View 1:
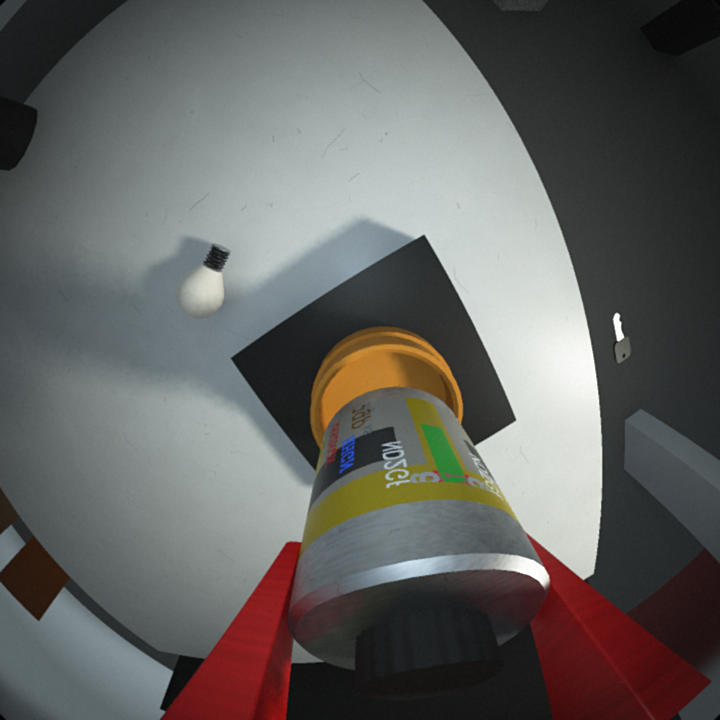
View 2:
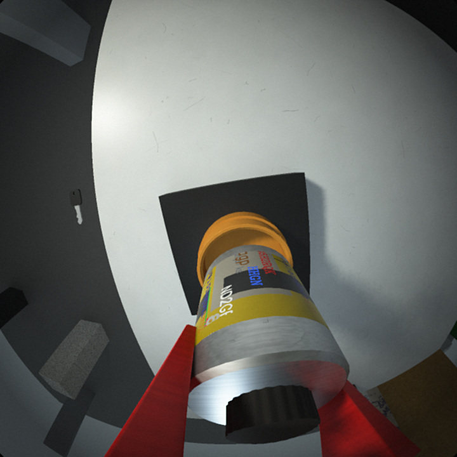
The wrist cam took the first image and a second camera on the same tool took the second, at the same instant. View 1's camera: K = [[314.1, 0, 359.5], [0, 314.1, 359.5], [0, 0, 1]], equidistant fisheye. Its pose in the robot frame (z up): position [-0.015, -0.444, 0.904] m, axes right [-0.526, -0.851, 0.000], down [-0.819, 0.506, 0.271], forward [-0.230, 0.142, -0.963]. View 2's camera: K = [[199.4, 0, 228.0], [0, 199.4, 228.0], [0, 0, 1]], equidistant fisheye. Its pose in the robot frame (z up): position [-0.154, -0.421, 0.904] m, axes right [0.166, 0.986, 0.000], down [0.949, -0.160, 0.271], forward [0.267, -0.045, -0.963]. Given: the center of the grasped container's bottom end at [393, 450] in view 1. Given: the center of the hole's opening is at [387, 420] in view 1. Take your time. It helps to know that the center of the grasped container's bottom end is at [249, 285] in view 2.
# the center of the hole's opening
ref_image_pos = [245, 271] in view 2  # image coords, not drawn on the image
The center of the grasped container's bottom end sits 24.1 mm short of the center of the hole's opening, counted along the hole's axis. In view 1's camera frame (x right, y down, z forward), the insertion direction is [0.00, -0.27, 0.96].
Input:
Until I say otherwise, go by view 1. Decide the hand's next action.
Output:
It's lined up and straight, so push it straight in.
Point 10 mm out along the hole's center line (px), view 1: [389, 430]
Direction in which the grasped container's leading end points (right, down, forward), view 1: [0.00, -0.27, 0.96]
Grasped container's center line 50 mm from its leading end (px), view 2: [259, 342]
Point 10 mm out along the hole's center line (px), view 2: [246, 277]
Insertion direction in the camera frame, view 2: [0.00, -0.27, 0.96]
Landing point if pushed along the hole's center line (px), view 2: [246, 268]
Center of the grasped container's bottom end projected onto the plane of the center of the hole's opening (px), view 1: [388, 424]
